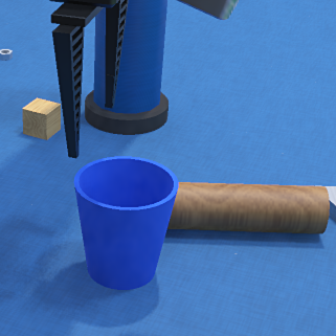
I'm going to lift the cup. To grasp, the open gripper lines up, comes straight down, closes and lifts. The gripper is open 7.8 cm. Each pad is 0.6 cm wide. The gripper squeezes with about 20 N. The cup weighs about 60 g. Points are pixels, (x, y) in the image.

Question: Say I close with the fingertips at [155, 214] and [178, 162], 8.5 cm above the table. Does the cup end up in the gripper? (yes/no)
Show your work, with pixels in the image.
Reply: Way in: clear.
Between the pads: nothing. They close 0.3 cm short of it.
Answer: no
